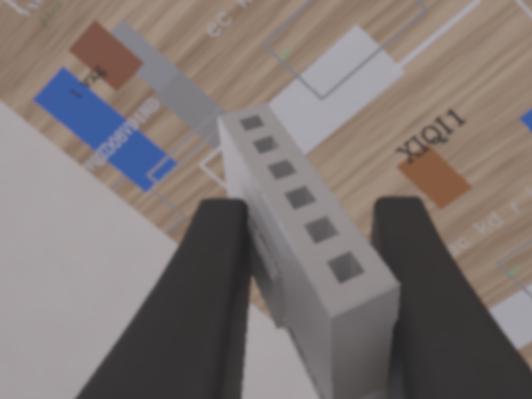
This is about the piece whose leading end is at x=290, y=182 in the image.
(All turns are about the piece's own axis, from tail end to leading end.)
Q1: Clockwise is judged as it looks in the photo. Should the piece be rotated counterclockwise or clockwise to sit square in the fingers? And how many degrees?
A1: clockwise, 25.6 deg

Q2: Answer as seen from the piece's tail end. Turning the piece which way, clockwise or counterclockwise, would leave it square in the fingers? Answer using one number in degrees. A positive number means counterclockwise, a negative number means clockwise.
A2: 25.6

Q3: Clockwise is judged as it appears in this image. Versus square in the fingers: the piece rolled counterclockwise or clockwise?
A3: counterclockwise

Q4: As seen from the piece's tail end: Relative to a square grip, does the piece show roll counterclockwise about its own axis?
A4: no
